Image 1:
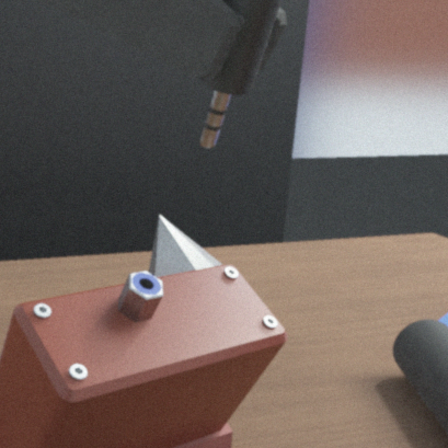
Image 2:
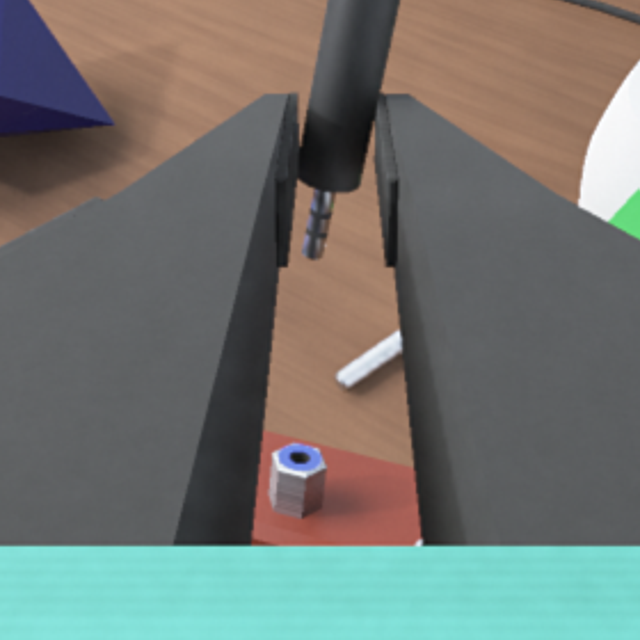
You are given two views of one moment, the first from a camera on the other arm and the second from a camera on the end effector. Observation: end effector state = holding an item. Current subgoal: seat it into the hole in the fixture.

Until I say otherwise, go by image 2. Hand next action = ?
Swing the item's back end 5 degrees left and 5 degrees farther from the camera, pivoting on its tip. Shift the item 1 mm right and 2 mm farther from the camera. Then push it straight in.
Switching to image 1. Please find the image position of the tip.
(206, 144)
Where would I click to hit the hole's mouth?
(146, 283)
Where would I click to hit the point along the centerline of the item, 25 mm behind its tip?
(243, 24)
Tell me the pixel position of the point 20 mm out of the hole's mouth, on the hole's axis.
(176, 220)
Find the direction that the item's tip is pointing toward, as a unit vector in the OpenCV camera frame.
[-0.17, 0.69, 0.71]
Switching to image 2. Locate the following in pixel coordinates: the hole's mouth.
(299, 457)
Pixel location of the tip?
(311, 256)
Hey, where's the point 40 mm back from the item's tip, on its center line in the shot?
(360, 17)
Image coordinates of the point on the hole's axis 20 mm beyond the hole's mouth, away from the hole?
(310, 353)
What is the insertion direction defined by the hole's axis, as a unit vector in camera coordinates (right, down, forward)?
[-0.10, 0.96, 0.27]
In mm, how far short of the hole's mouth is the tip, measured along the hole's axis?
38 mm
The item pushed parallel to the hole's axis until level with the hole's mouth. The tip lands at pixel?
(290, 464)
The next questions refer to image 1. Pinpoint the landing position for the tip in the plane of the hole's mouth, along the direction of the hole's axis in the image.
(144, 276)
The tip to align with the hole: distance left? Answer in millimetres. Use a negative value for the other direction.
-1
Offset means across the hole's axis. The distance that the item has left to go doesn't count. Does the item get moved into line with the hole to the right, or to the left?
right
